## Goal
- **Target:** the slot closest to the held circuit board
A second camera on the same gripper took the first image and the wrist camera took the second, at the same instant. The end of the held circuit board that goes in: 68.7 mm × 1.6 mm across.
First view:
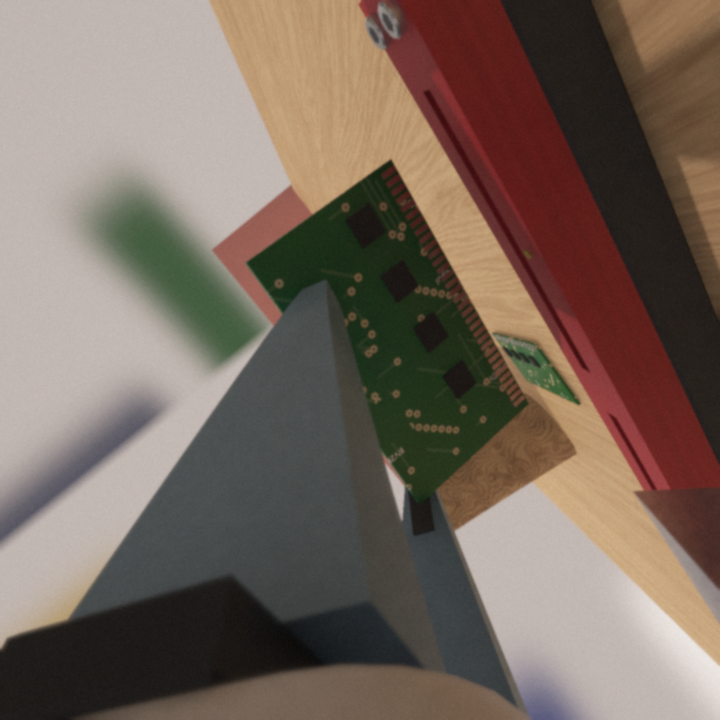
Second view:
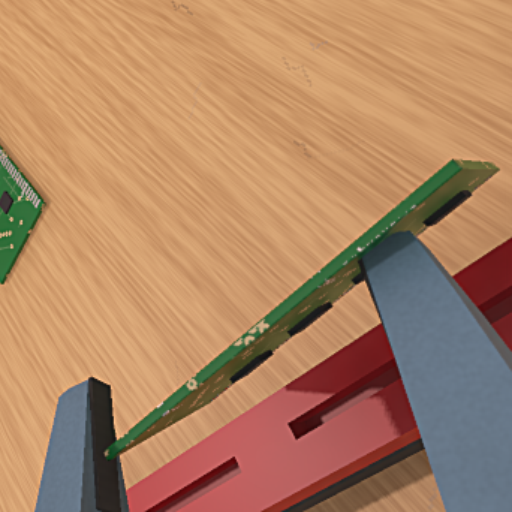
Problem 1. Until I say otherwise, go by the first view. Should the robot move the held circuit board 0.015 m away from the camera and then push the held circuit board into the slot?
No. That move goes the wrong way. Tilt the held circuit board's back end 16° away from the camera, pivoting on its leading end. Turn it 4° clockwise, as seen from its back end. Shift the held circuit board 0.015 m toward the camera. Then push it straight in.
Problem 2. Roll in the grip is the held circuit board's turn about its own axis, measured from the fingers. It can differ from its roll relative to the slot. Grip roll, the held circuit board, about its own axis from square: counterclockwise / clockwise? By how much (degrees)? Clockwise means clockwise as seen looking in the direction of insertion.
Counterclockwise, 13°
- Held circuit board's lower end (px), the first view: (465, 292)
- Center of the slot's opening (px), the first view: (517, 249)
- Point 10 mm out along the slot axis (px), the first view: (477, 280)
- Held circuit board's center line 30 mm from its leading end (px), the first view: (369, 372)
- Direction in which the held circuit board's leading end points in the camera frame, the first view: [0.76, -0.62, 0.22]
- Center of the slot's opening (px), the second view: (439, 342)
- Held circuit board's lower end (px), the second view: (335, 296)
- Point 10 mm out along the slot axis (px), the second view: (411, 342)
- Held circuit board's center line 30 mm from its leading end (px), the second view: (275, 323)
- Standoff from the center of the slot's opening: 0.011 m
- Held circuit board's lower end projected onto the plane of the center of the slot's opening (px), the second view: (365, 298)
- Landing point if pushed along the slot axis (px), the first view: (502, 263)
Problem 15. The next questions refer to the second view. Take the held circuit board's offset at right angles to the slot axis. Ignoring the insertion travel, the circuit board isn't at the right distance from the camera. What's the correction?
Bring it closer to the camera.
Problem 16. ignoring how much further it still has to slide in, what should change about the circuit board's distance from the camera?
make it closer
